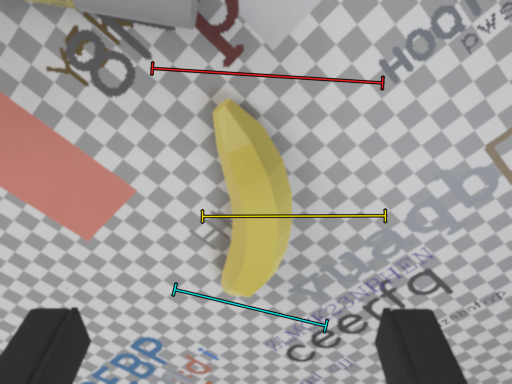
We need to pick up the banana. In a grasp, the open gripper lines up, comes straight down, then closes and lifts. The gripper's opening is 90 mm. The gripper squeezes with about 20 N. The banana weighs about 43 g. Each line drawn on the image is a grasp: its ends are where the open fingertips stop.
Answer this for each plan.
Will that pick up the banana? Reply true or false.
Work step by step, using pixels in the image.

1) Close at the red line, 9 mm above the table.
Open fingertips: [152, 68] and [382, 82]
Way in: clear.
Between the pads: nothing. They close 7 mm to the side of it.
Answer: false
